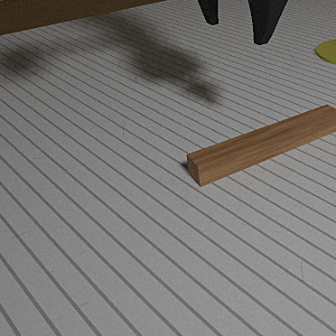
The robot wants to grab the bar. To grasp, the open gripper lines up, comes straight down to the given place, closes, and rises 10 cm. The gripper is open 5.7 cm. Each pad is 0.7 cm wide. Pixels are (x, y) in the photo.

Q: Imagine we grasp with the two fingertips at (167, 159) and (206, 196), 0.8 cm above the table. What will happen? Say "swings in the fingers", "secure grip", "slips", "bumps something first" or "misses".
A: misses
